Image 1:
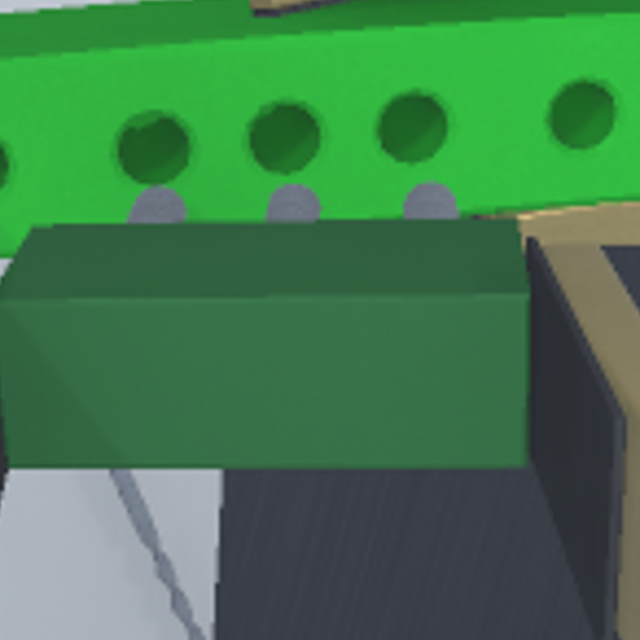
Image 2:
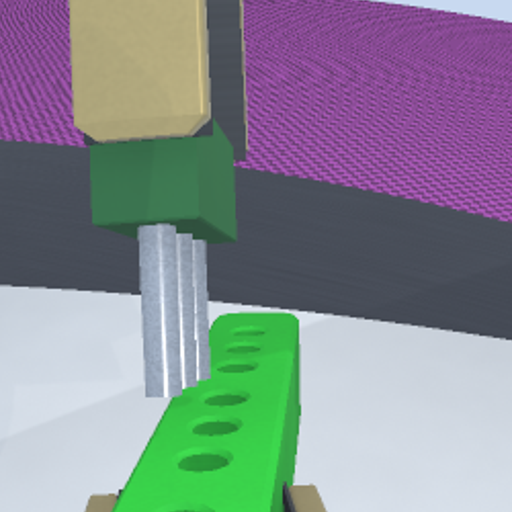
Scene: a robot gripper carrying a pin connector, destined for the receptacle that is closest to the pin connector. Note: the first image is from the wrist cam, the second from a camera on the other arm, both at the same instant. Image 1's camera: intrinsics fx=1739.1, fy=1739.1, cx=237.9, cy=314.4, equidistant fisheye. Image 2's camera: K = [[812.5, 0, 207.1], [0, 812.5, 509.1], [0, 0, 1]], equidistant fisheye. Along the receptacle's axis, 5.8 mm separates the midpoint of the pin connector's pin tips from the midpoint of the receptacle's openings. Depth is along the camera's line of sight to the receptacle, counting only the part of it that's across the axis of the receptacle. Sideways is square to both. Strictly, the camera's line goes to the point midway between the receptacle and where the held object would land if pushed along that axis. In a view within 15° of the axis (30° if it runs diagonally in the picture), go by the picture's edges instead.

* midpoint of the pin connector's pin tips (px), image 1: [294, 208]
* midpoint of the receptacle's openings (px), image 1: [286, 141]
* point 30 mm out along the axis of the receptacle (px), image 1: [350, 246]
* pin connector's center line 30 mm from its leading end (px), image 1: [267, 342]
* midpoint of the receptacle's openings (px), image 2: [214, 425]
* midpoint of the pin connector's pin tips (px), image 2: [181, 386]
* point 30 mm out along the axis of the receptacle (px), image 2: [202, 215]
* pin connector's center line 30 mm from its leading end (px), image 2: [172, 176]
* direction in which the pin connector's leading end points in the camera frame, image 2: [0.04, 0.97, 0.24]
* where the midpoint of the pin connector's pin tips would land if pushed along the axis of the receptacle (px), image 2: [183, 424]
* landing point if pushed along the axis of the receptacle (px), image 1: [284, 189]

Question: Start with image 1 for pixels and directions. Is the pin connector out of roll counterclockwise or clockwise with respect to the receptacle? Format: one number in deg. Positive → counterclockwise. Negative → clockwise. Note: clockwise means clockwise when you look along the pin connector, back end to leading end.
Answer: -0.1

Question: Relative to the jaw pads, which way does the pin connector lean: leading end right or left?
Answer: right

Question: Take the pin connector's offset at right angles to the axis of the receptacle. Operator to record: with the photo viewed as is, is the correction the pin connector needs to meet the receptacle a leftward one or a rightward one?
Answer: Rightward

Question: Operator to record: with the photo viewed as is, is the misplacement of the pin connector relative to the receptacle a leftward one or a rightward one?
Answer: Leftward

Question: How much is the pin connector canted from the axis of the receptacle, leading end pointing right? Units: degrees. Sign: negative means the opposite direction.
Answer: 12.2

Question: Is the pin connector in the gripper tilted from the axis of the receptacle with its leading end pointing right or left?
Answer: right

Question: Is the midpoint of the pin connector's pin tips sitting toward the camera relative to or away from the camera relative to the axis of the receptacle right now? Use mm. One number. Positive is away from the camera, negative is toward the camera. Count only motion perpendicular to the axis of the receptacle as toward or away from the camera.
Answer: 3.9

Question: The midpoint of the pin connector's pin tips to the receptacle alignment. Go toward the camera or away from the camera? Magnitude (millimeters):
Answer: toward, 3.9 mm

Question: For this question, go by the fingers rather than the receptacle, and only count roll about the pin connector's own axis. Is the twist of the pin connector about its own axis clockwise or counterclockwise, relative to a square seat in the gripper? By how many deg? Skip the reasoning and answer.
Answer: 0.0°
